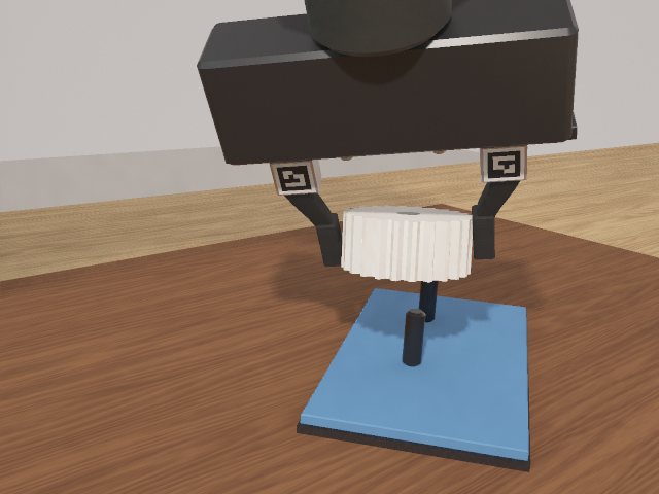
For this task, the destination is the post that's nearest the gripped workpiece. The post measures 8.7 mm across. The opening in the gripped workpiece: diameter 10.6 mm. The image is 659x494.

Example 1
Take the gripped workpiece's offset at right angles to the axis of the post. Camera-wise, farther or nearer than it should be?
Nearer
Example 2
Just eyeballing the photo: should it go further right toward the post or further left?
It should go further right.
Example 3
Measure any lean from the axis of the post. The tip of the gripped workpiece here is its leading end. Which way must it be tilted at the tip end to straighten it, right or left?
left
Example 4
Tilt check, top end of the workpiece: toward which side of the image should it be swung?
Right
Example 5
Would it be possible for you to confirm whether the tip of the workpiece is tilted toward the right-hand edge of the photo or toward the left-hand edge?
It is tilted toward the right-hand edge.
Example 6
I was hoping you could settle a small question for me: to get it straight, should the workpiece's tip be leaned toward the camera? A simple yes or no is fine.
No
